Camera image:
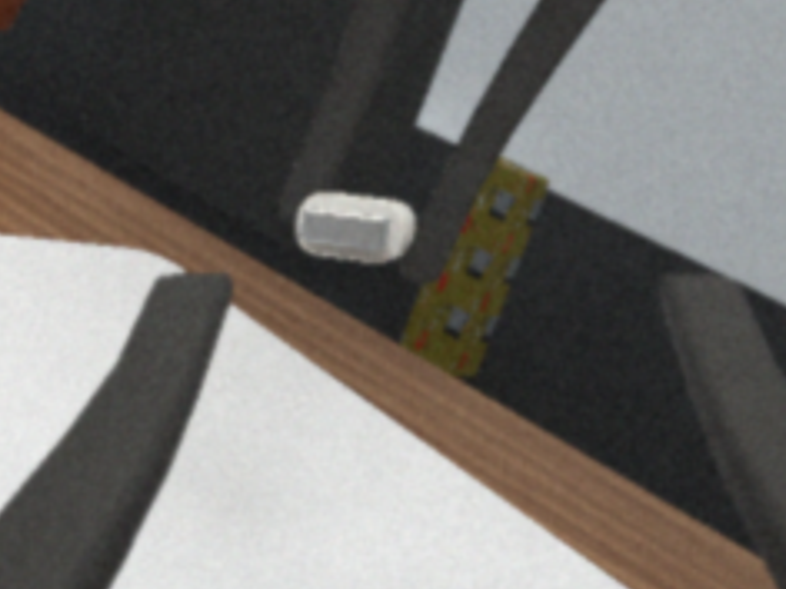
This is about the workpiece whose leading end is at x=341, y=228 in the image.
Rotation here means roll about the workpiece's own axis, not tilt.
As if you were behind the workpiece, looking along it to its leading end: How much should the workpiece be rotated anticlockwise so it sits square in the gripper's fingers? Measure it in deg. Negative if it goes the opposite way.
17.8
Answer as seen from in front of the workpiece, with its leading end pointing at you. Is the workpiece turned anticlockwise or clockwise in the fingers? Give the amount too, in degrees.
Anticlockwise, 17.8°
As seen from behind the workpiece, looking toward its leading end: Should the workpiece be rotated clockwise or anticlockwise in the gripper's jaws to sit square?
Anticlockwise
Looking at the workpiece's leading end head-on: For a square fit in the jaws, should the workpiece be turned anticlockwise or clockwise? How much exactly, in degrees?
Clockwise, 17.8°
